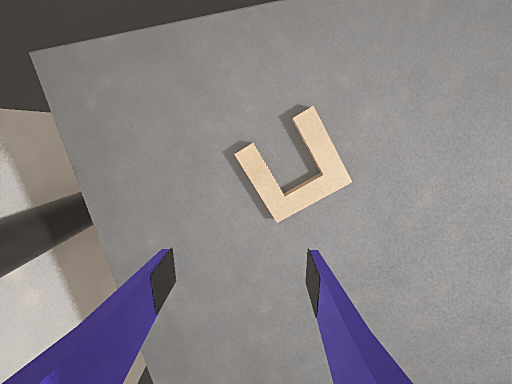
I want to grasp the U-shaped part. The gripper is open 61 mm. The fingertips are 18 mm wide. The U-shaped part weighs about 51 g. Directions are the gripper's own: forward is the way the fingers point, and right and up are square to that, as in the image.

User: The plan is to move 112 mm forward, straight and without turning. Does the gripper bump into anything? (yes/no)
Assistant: no
